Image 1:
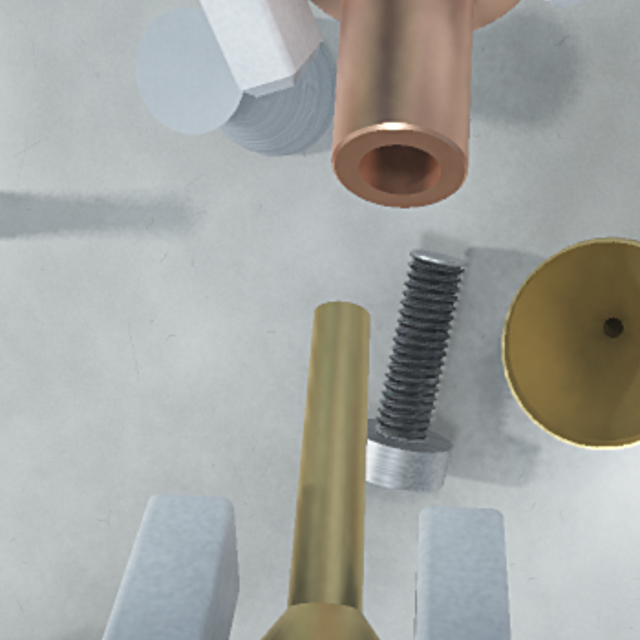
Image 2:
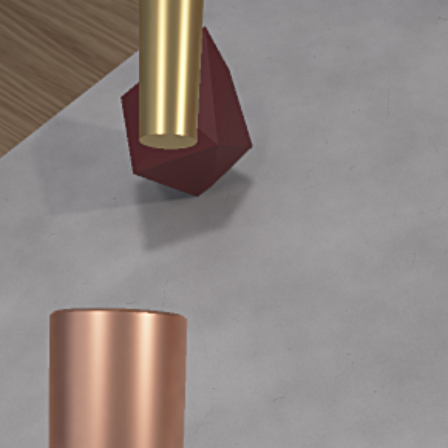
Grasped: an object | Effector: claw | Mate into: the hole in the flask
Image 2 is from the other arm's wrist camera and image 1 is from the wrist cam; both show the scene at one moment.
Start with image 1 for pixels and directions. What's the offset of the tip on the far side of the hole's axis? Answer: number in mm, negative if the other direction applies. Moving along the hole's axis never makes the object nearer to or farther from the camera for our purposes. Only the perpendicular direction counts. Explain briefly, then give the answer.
Image 1: tip at (342, 315), hole at (399, 170)
Image 2: tip at (167, 141), hole at (118, 314)
Let g be the gap along the axis, d the offset away from image 1's camera, and s the offset to the right in image 1
s ≈ -5.8 mm
In image 1 it looks 15.9 mm out along the axis: 0.82 g + 0.57 d + 0.01 s = 15.9
In image 2 it looks 19.2 mm out along the axis: 1.0 g - 0.08 d - 0.05 s = 19.2
Solving: g = 19.0 mm, d = 0.7 mm
Answer: 0.7

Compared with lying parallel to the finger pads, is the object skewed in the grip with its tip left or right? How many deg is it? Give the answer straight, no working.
0°
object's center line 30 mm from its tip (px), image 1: (327, 568)
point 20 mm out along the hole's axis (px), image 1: (392, 324)
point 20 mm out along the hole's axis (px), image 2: (122, 136)
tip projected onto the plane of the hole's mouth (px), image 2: (163, 314)
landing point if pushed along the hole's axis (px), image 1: (350, 169)
